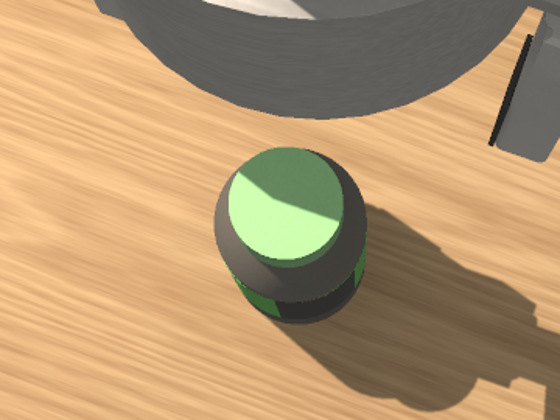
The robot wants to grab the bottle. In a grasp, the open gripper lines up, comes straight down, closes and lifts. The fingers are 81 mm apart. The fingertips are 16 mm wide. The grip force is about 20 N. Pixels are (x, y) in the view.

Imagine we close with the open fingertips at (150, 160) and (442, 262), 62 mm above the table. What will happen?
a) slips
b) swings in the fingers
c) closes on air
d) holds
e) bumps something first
d
